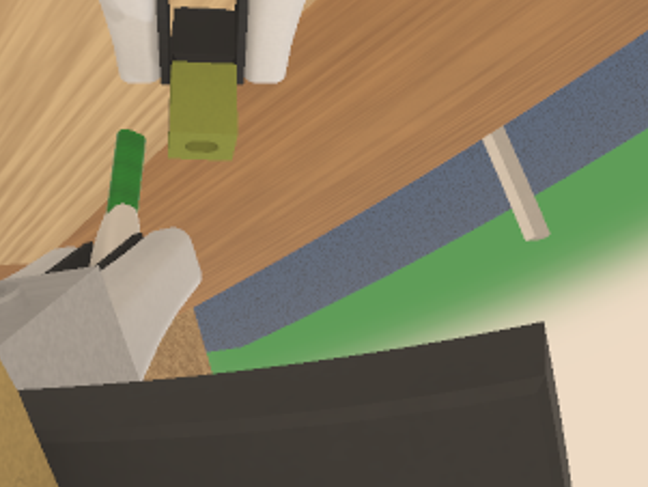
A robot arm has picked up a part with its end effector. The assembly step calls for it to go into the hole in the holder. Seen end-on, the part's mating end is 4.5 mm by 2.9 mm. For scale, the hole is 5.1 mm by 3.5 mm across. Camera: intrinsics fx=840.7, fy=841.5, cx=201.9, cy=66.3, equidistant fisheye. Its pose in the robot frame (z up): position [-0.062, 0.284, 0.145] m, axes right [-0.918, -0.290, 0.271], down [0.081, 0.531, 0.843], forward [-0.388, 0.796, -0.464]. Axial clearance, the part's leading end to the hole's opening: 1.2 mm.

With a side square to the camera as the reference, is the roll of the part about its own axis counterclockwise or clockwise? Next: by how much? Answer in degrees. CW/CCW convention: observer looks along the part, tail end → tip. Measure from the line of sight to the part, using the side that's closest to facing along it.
Can't tell exactly from this view: somewhere between 58° clockwise and 26° clockwise. I'd look again from closer, or from another side.
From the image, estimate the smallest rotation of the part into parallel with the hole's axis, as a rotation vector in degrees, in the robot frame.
[1, -3, 0]
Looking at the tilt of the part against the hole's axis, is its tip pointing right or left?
right
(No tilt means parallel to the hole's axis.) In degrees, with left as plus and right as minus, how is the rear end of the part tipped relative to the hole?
+3°
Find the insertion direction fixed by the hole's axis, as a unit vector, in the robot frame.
[-0.29, 0.00, -0.96]
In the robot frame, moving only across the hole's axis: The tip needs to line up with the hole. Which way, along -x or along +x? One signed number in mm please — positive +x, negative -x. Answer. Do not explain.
-10.6
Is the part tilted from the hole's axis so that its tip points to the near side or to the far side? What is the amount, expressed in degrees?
0°
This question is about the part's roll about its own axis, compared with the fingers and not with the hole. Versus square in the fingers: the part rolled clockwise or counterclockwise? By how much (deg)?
Unclear from this view: somewhere between 17° counterclockwise and 50° counterclockwise. I'd look again from closer, or from another side.
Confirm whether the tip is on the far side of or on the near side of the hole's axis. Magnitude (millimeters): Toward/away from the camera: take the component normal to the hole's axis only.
4.8 mm to the near side
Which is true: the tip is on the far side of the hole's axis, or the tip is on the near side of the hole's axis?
near side
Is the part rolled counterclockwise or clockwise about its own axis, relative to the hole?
clockwise
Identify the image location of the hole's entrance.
[201, 146]
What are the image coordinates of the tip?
[131, 135]
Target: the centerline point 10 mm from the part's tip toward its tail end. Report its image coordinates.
[123, 199]
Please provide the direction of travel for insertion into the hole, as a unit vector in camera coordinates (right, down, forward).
[0.01, -0.83, 0.56]
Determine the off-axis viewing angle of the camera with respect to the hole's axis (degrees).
62
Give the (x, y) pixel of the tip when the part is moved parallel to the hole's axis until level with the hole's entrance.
[131, 128]
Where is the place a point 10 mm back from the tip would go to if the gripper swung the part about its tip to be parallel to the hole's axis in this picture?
[128, 199]
